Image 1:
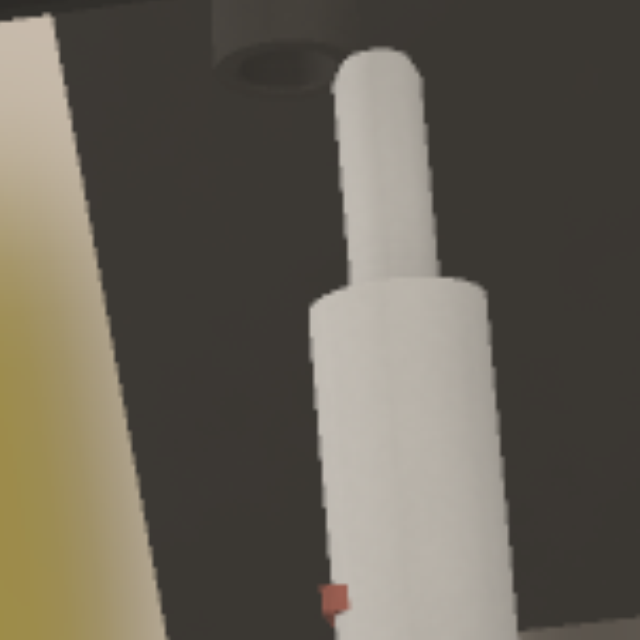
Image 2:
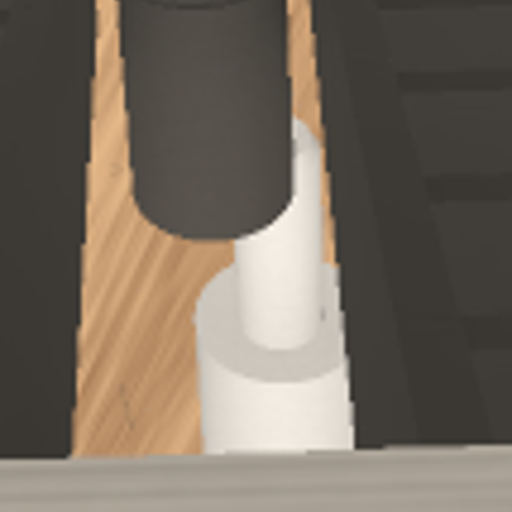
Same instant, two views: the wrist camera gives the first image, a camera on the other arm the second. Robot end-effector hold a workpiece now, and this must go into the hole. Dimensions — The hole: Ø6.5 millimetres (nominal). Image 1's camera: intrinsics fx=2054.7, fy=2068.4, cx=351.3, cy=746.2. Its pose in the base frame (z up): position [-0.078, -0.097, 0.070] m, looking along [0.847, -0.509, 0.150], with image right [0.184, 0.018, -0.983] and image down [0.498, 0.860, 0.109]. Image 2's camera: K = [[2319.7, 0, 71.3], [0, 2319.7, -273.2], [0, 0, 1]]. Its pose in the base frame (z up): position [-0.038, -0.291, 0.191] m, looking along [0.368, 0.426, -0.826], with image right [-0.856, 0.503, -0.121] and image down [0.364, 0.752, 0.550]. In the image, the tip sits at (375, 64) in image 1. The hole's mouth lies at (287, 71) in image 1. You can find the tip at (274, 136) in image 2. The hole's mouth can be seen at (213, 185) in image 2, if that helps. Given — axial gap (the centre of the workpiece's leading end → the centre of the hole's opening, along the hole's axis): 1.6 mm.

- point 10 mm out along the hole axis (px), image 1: (293, 217)
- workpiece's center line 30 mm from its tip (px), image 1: (416, 519)
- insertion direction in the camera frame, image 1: [-0.05, -1.00, 0.08]
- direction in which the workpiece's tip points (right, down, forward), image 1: [-0.09, -0.99, 0.08]
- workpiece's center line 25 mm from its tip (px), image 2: (284, 408)
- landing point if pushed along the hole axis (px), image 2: (273, 117)
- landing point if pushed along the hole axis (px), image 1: (374, 40)
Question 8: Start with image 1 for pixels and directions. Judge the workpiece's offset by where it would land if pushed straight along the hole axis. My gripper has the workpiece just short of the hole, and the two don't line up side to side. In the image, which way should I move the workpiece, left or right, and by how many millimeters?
Left, 5.9 mm
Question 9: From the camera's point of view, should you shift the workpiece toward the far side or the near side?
The far side
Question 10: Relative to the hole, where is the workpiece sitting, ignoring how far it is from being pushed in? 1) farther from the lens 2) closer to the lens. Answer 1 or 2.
2
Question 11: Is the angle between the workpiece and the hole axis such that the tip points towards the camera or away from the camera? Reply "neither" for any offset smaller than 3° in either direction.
neither
